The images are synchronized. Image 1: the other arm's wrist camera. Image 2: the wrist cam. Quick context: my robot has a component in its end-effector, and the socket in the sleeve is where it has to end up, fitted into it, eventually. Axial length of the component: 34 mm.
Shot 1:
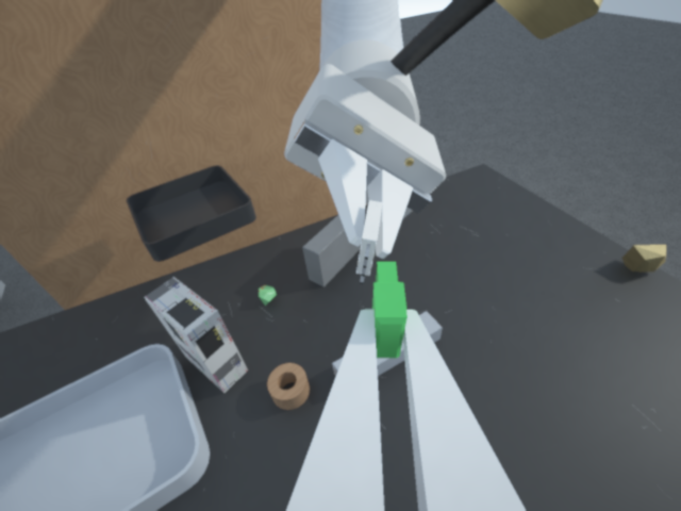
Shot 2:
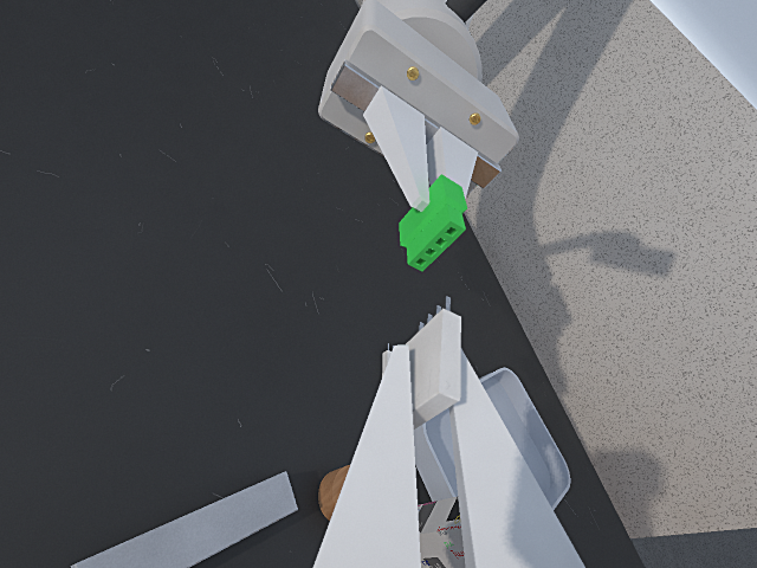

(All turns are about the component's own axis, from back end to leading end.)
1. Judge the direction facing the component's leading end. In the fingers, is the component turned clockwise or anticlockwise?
anticlockwise
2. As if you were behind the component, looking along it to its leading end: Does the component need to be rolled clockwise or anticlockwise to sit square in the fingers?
anticlockwise
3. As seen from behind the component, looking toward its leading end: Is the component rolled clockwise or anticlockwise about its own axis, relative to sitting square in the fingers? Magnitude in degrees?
clockwise, 28.5 degrees
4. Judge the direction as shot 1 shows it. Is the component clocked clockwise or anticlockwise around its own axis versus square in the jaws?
anticlockwise
